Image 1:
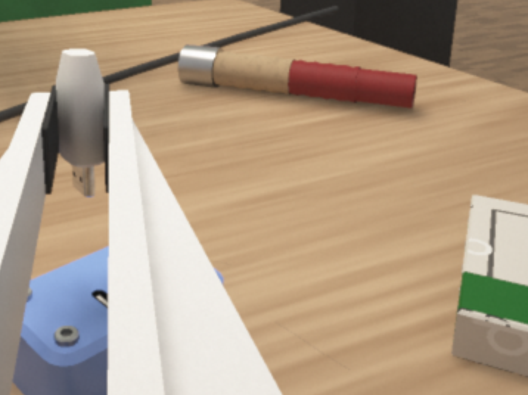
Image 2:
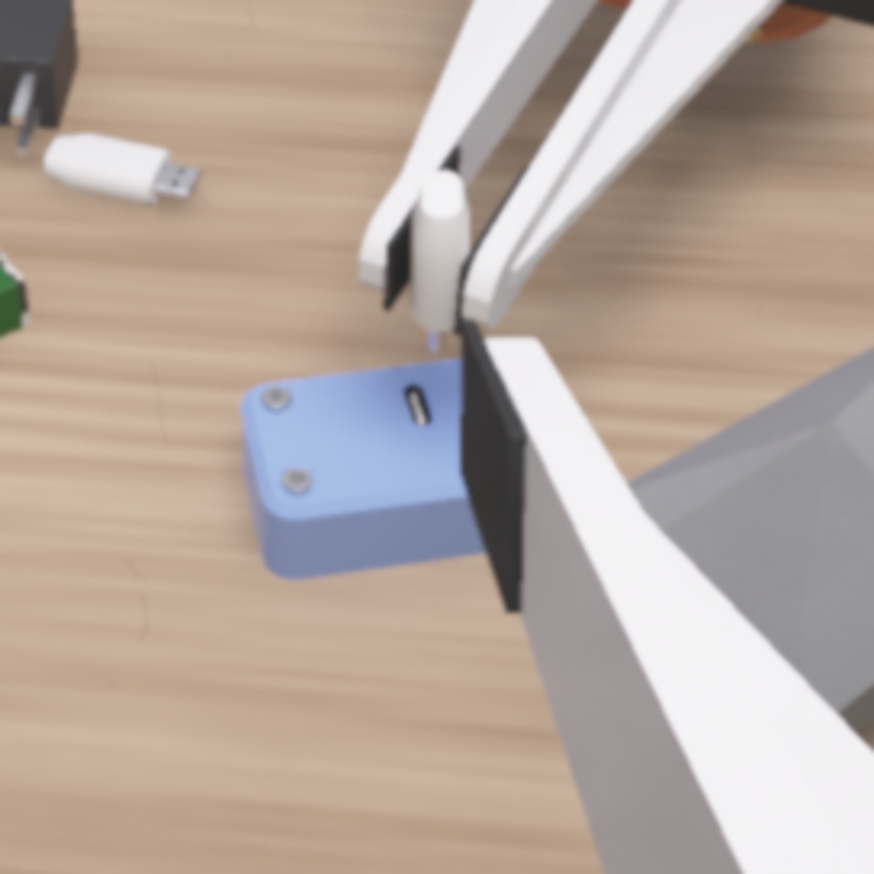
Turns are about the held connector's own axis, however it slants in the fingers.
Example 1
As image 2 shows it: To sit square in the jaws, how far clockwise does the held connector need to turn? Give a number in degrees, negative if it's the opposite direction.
24.3
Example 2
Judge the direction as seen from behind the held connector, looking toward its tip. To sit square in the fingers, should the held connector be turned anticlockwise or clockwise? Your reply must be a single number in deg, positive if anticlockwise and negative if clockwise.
-24.3
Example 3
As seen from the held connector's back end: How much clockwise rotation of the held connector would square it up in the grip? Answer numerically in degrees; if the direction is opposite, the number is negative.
24.3
